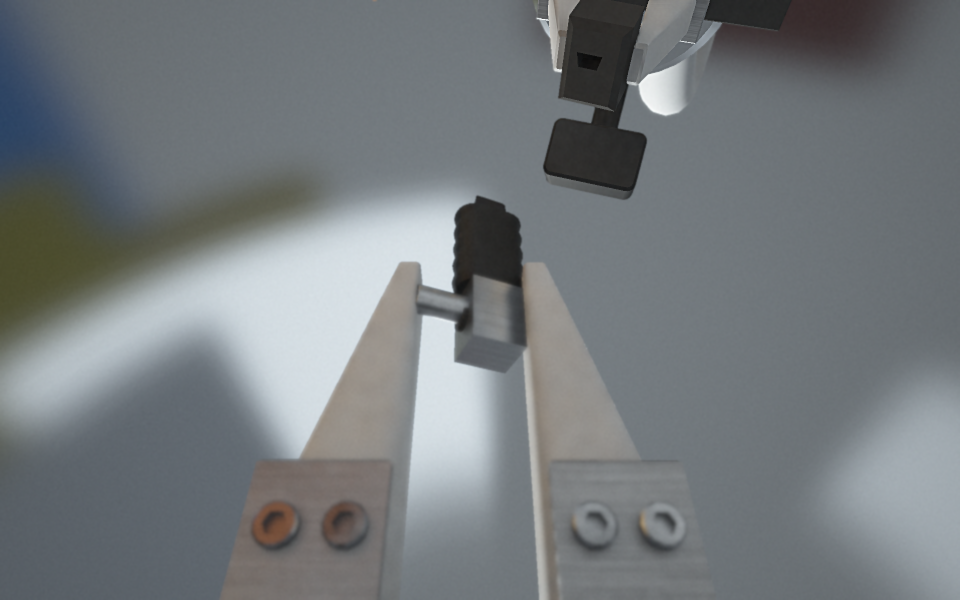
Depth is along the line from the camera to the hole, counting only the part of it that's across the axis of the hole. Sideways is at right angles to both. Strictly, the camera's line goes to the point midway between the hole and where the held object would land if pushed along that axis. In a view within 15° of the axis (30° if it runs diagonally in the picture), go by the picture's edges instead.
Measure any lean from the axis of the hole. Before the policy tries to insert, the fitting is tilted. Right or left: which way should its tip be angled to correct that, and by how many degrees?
Right, 21 degrees
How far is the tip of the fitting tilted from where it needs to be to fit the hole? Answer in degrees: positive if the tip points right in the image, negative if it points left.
-21°
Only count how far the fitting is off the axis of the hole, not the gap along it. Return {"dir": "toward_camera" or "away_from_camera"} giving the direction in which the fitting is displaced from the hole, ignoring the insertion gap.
{"dir": "away_from_camera"}
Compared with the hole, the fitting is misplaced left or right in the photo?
Left
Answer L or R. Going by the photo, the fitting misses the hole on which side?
L
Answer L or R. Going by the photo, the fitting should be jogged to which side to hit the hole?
R
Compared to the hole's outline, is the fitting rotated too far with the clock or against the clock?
with
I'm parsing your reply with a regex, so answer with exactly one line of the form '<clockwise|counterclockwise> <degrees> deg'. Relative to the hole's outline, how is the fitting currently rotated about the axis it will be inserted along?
clockwise 22 deg
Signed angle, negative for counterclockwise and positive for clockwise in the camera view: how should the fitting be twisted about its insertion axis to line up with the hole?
-22°
